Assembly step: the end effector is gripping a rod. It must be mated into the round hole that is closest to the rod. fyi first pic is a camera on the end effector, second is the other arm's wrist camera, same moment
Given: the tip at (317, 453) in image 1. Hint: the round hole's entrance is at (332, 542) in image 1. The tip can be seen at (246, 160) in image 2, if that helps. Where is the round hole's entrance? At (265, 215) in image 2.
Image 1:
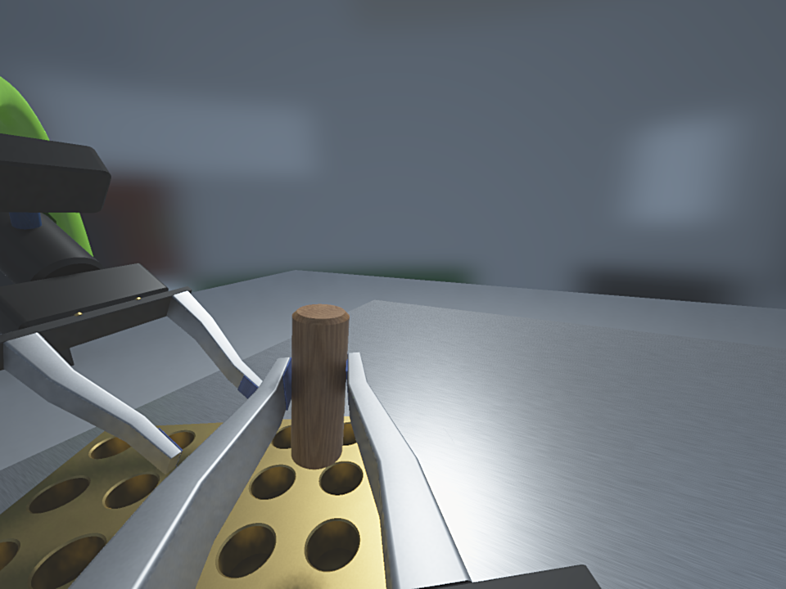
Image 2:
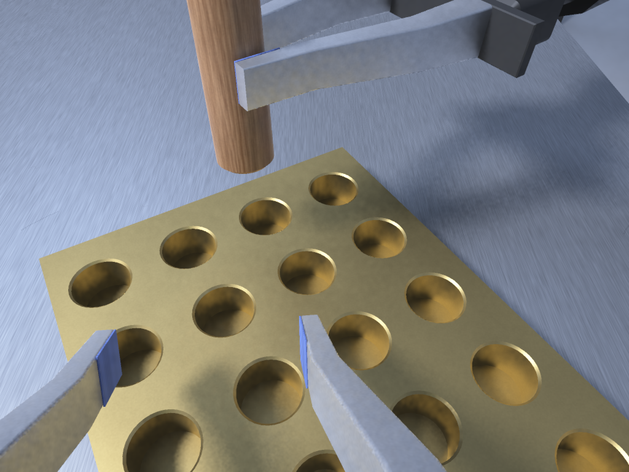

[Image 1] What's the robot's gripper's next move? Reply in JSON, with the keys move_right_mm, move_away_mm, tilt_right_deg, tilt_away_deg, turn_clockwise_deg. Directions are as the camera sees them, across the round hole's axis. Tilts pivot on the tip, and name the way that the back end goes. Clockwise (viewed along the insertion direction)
{"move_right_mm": 3.6, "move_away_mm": -10.5, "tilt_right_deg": -6, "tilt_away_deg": 2, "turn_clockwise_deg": 0}
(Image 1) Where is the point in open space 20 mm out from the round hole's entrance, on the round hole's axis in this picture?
(329, 509)
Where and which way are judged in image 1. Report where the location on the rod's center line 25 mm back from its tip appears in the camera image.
(318, 408)
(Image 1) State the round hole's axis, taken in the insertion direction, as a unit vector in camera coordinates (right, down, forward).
[0.02, 0.97, 0.24]
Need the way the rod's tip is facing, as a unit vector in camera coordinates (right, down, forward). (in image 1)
[-0.08, 0.96, 0.25]
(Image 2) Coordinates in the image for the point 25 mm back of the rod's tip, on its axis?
(238, 105)
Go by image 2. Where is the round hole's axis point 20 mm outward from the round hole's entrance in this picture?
(263, 185)
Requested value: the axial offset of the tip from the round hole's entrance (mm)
43.0
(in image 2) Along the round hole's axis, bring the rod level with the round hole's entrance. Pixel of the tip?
(253, 229)
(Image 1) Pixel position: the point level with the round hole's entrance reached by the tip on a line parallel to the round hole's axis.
(323, 525)
